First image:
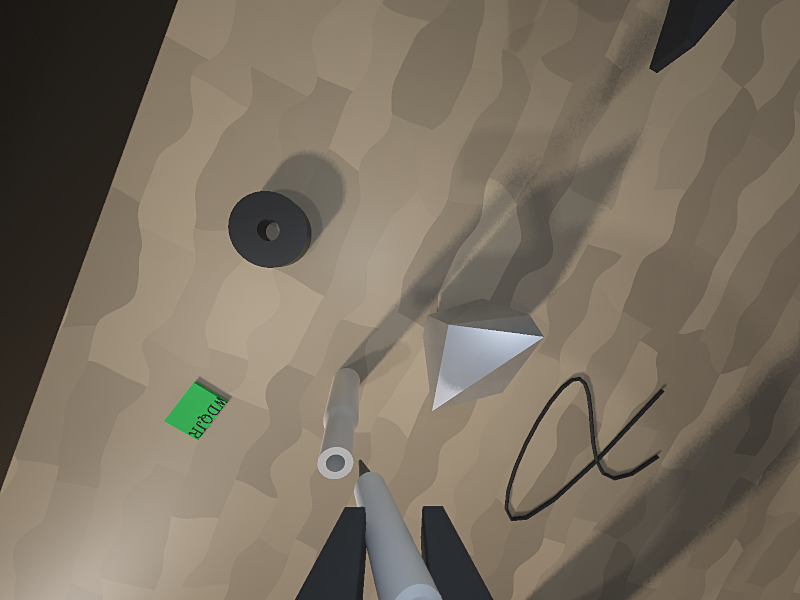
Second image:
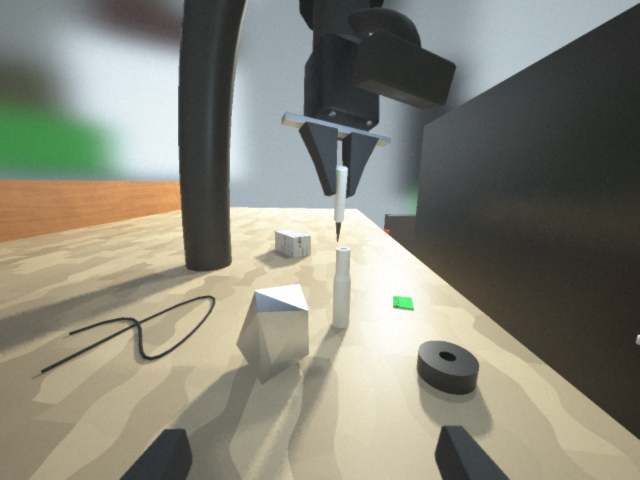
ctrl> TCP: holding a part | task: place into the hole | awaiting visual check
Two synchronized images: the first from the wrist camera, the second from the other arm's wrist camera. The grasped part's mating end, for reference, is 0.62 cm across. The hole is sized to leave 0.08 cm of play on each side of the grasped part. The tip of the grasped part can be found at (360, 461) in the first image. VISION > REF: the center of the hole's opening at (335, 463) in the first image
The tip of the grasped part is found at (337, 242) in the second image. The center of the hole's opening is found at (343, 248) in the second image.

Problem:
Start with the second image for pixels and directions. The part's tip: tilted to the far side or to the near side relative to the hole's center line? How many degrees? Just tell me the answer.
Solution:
far side, 20°
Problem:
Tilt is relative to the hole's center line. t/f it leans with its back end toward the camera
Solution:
true
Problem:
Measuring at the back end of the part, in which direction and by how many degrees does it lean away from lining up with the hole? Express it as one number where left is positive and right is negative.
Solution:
-2°
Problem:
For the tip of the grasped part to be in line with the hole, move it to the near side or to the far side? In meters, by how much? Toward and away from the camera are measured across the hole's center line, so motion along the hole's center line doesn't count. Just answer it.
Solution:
far side, 0.0106 m
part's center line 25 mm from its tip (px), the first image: (370, 489)
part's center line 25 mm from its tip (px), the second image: (338, 218)
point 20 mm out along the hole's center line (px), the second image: (344, 228)
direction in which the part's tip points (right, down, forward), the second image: [-0.02, 0.85, 0.53]
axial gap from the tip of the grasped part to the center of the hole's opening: 0.0087 m
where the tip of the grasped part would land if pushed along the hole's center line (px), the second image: (337, 251)
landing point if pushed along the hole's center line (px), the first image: (360, 446)
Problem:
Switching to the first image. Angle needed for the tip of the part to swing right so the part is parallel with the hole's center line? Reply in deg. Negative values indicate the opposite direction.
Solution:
6
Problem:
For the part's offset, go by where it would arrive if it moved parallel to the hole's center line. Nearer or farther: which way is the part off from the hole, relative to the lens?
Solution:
Nearer
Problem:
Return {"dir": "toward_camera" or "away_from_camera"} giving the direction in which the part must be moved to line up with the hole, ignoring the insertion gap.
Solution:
{"dir": "away_from_camera"}
